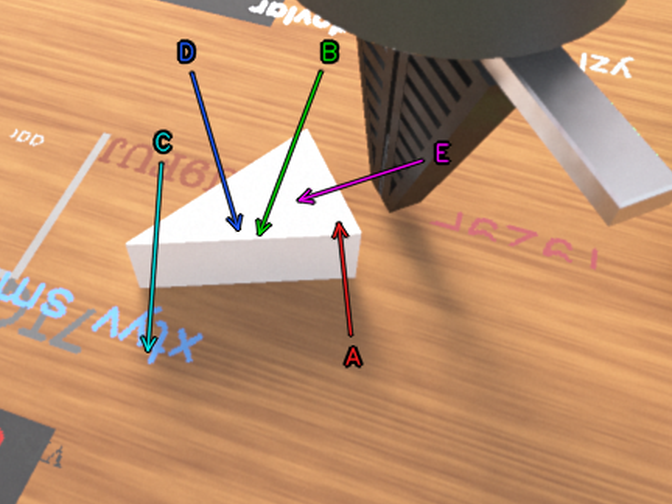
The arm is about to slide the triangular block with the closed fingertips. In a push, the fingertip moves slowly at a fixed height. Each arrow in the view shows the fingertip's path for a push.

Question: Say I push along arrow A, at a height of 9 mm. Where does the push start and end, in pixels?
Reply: From (350, 334) to (338, 224)

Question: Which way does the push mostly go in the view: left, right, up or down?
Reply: up

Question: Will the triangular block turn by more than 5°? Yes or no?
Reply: Yes
